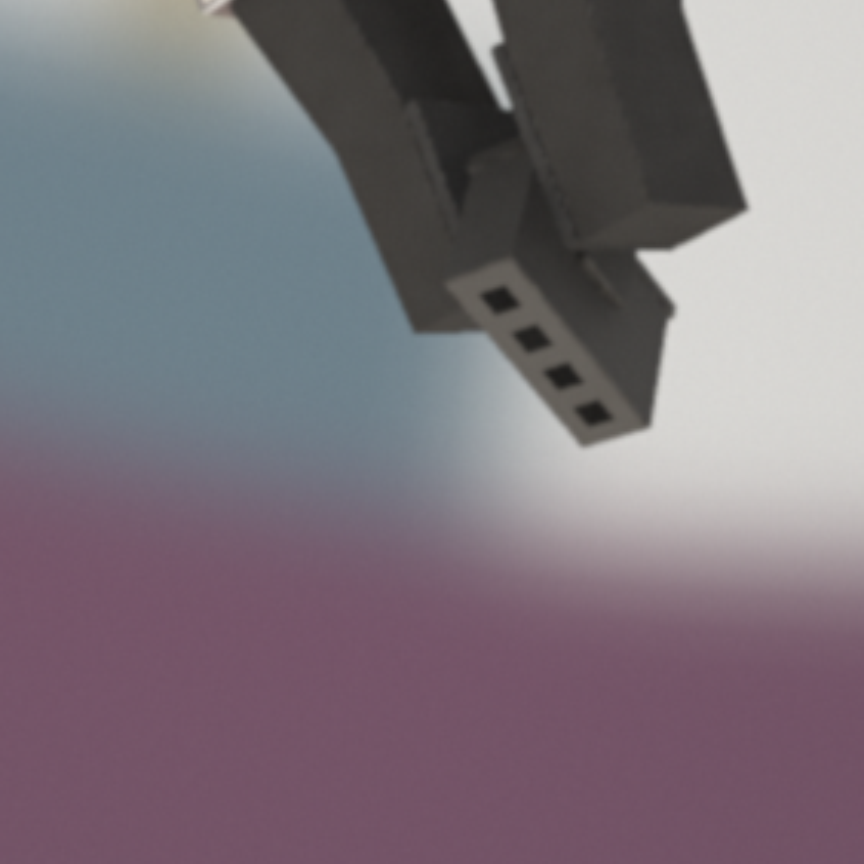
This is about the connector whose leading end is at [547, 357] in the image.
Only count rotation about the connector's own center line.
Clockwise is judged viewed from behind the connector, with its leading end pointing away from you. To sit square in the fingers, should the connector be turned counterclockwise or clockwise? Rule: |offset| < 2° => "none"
Clockwise
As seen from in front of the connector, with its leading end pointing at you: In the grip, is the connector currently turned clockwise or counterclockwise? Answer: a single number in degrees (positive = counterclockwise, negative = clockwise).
-8.1
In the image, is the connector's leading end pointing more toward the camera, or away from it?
Toward
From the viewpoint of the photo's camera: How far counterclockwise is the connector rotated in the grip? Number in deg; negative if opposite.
-8.1
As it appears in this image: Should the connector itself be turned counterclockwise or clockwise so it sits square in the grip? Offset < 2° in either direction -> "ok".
Counterclockwise
